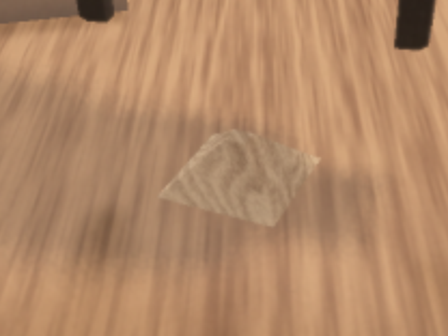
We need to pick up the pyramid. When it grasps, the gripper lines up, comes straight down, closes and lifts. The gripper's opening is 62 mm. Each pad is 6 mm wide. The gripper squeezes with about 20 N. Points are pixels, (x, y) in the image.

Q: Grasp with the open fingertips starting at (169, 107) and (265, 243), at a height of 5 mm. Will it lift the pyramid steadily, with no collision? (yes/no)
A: no
